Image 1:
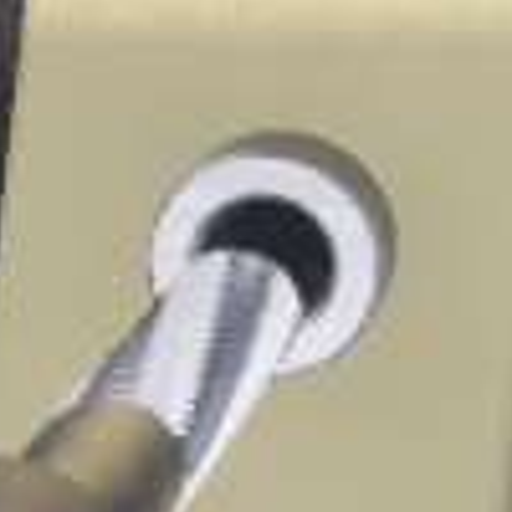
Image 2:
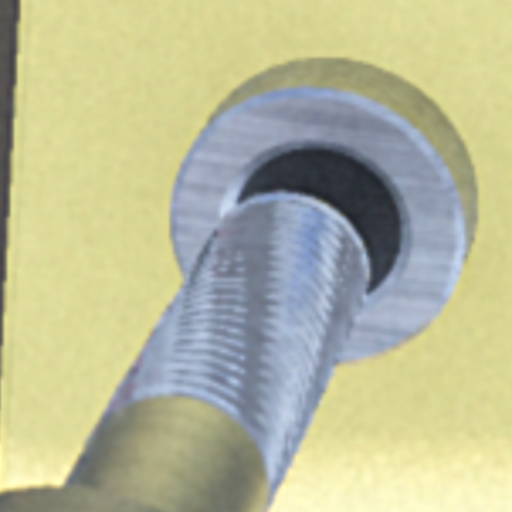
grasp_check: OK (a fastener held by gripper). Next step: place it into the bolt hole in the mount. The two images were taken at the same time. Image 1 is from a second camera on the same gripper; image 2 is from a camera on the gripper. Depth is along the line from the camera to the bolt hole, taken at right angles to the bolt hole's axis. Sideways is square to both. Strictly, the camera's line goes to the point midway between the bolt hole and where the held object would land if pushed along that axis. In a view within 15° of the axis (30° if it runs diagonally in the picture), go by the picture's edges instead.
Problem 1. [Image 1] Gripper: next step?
Shift the fastener 0.6 mm up in the image. Then guide it straight in.
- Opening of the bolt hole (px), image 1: (263,266)
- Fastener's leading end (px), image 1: (236,311)
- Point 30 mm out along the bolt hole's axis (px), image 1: (135,426)
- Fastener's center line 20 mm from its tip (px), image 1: (148,422)
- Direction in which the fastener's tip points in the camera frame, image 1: [0.00, -0.16, 0.99]
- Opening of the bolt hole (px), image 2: (315,232)
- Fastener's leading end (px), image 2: (288,268)
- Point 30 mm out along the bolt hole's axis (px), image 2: (199,453)
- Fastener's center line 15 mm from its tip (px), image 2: (230,378)
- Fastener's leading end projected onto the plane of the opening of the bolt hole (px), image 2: (314,220)
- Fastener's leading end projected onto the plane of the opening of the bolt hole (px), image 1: (263,276)
